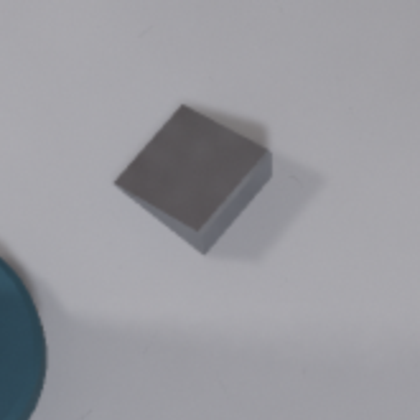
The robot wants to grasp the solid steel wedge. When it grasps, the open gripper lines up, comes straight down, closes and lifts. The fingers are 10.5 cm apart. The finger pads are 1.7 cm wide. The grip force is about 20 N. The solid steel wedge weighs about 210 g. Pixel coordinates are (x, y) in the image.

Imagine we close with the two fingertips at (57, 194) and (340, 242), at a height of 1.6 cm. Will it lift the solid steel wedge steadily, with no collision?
No
